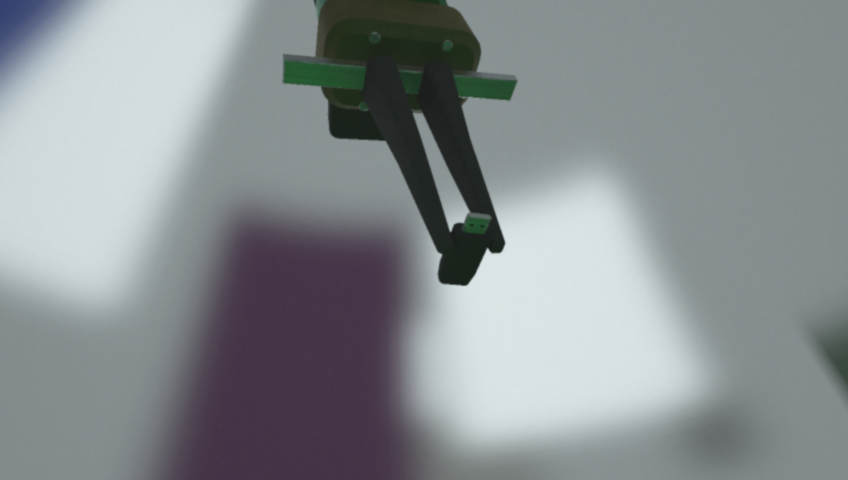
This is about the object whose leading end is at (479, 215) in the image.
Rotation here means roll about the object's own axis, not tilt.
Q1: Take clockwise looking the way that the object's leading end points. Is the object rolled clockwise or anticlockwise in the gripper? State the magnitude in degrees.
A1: 8° anticlockwise

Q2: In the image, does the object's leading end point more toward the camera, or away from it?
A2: toward

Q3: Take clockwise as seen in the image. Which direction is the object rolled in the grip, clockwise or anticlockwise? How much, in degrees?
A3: 8° clockwise
